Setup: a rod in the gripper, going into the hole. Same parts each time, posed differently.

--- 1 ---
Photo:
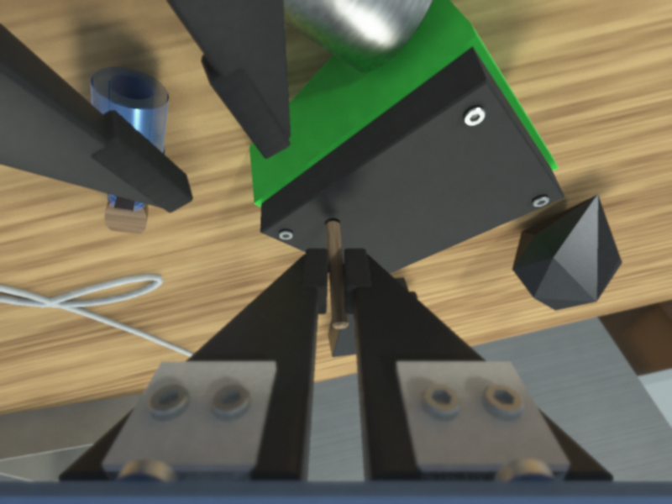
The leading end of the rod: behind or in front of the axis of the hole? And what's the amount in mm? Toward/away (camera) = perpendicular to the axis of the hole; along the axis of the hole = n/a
3.2 mm in front
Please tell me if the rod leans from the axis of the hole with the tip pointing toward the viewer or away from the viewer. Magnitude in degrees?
1 degree toward

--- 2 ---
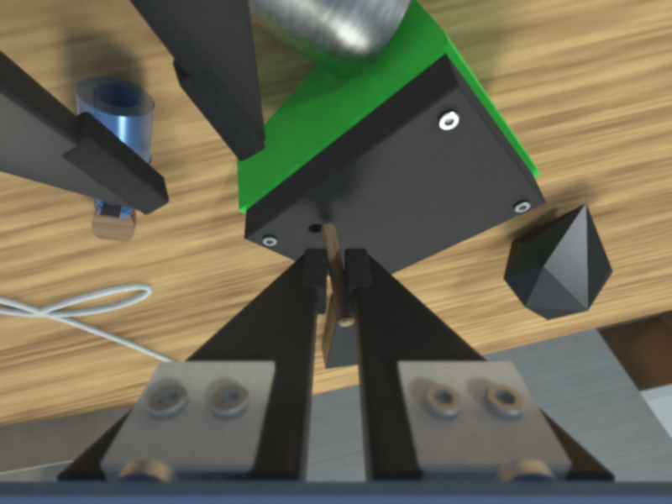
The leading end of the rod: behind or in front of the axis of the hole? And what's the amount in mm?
3.2 mm in front
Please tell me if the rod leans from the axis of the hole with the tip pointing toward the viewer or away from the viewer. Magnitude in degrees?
3 degrees away

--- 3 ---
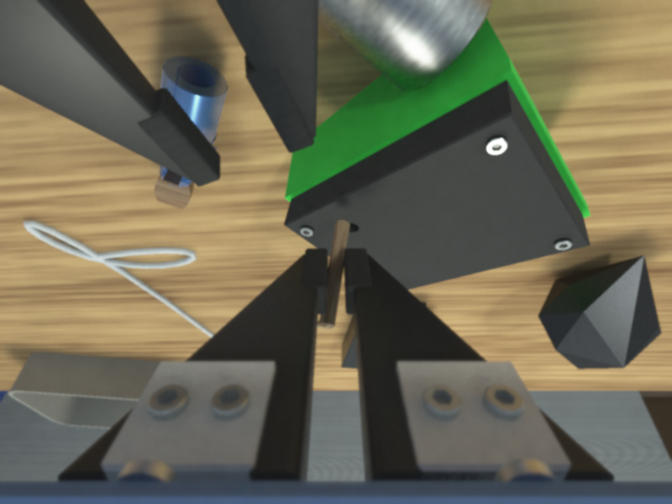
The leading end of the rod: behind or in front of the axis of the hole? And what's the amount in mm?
8.4 mm in front
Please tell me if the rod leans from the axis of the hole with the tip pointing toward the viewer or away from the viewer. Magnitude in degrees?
7 degrees toward

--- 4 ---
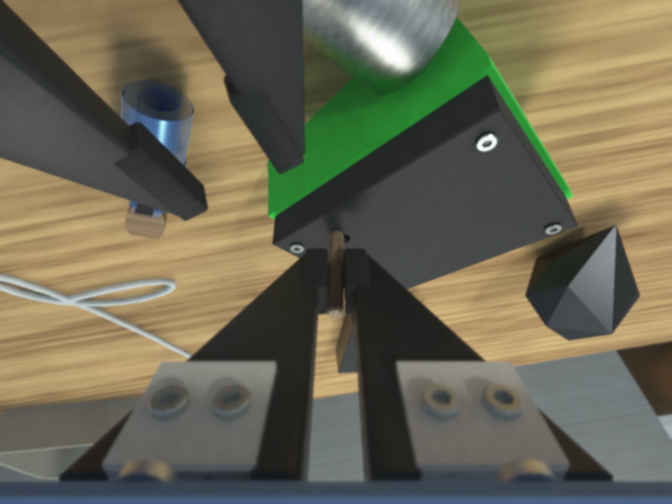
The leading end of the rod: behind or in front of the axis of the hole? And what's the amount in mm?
2.5 mm in front
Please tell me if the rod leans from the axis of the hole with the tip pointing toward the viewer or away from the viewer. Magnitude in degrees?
18 degrees away

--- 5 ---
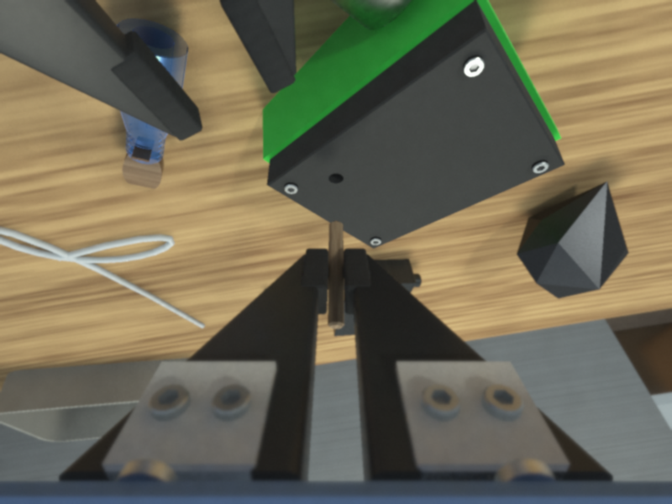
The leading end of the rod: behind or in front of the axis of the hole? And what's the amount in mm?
0.0 mm
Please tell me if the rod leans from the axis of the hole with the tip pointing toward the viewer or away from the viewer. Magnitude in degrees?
0 degrees

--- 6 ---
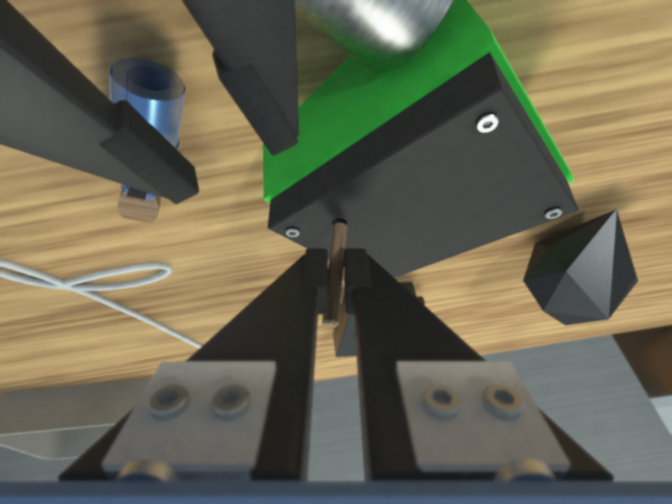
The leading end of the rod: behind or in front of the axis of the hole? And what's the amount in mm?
2.1 mm in front
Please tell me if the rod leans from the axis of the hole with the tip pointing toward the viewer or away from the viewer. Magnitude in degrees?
3 degrees away

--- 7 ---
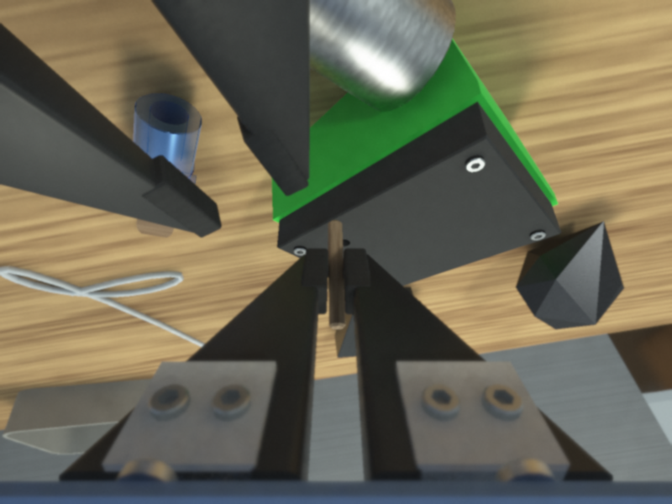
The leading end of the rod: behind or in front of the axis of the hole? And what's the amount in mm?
15.2 mm in front
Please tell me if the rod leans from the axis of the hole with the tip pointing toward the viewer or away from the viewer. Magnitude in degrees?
1 degree toward

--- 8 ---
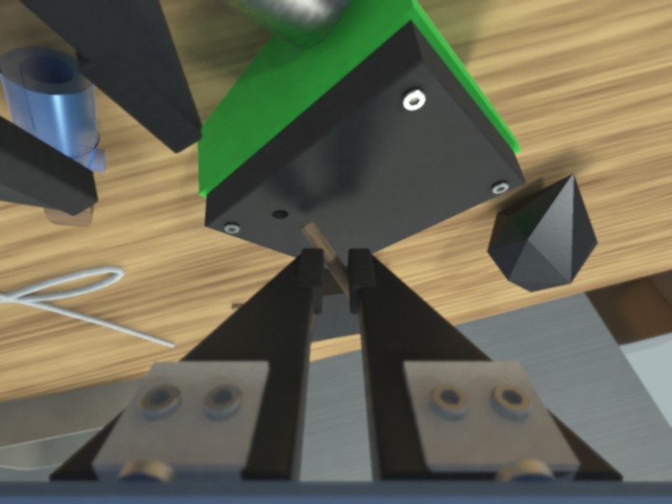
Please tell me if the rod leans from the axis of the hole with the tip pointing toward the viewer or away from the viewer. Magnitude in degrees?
11 degrees toward
